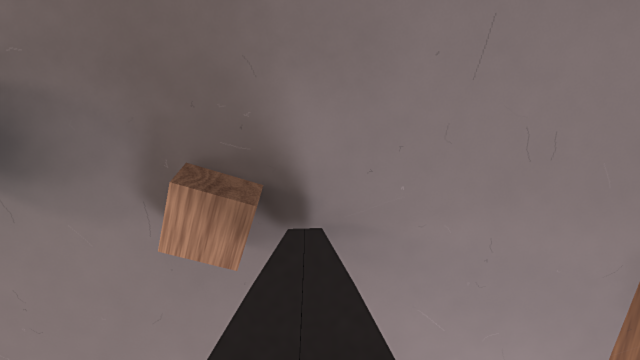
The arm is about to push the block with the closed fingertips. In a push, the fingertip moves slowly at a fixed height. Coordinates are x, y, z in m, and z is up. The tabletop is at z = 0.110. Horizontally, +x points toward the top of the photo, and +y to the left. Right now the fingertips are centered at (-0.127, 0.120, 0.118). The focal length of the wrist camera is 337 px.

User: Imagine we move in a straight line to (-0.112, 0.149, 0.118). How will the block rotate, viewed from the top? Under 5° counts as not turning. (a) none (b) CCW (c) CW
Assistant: b

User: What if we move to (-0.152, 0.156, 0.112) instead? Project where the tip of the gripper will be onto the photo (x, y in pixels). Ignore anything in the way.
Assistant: (232, 275)
